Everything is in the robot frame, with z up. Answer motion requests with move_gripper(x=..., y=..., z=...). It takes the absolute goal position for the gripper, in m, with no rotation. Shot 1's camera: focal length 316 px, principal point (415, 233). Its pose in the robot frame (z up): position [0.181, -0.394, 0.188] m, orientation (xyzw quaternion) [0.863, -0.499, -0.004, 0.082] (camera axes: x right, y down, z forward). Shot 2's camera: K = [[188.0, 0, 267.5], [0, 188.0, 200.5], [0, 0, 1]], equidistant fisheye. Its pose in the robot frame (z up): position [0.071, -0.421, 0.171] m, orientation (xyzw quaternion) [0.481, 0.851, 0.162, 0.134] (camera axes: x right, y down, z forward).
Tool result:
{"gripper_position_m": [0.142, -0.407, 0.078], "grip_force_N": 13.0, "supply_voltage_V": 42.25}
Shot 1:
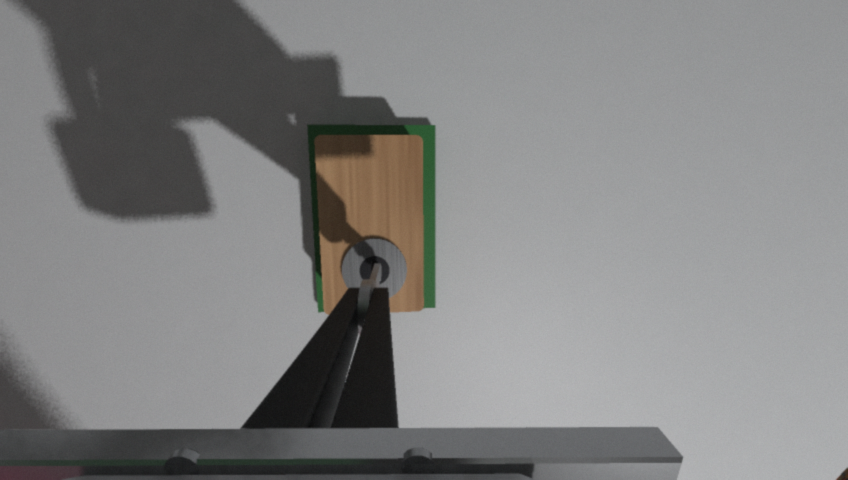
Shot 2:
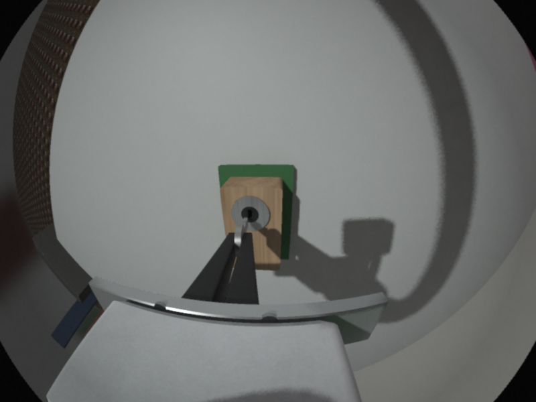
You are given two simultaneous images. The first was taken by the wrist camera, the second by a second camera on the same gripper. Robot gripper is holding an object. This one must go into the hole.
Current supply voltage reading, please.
42.25 V
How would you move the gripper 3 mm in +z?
move_gripper(x=0.142, y=-0.407, z=0.081)
